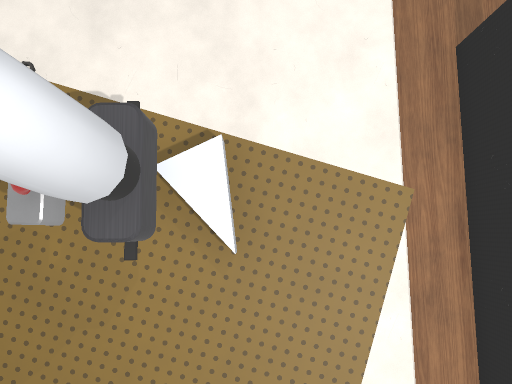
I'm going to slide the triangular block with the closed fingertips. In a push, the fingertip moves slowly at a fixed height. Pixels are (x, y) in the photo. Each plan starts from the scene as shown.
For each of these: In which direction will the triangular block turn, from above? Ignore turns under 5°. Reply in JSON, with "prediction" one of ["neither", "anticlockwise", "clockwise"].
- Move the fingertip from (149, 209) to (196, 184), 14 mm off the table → {"prediction": "clockwise"}
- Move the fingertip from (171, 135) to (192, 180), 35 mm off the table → {"prediction": "anticlockwise"}
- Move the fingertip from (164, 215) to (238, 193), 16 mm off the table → {"prediction": "anticlockwise"}
